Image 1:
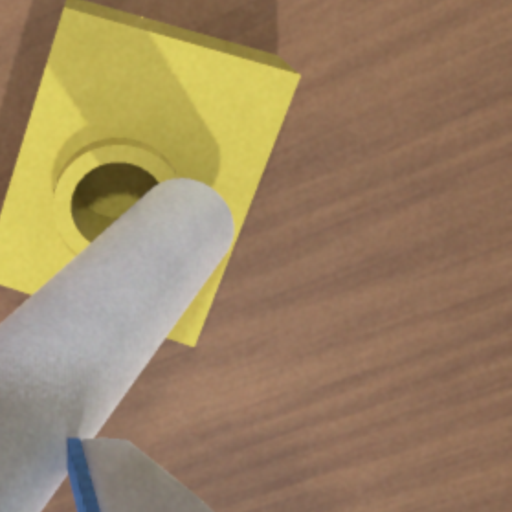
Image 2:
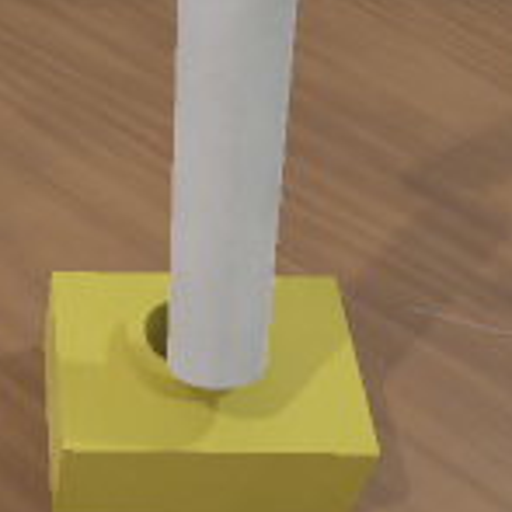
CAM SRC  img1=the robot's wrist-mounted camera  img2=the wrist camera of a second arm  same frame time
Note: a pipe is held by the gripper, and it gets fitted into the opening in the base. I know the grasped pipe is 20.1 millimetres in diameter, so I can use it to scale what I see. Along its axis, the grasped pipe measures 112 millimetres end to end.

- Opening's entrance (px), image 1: (118, 207)
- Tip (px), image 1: (185, 224)
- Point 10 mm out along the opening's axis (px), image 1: (119, 222)
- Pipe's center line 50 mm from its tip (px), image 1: (102, 315)
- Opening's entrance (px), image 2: (191, 333)
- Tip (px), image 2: (216, 363)
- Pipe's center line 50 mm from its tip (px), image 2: (229, 126)
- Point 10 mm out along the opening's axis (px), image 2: (199, 301)
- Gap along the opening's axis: 5.7 mm
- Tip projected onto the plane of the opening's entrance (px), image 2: (210, 381)
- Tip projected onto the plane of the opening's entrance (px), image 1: (182, 215)
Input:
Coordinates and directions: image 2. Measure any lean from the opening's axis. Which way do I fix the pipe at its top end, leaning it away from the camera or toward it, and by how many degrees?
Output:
Toward the camera, 17.1°
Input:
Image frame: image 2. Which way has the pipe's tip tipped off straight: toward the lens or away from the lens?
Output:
Toward the lens, by 17.1°.
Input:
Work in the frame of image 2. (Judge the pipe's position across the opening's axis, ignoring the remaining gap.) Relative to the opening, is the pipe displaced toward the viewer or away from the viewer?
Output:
Toward the viewer
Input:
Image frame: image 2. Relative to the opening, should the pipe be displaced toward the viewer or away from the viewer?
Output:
Away from the viewer
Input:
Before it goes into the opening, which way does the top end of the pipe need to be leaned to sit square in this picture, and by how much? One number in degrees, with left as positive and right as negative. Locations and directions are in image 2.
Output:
-11.1°
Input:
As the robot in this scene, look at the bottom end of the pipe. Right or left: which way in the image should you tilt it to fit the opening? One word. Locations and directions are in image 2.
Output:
left
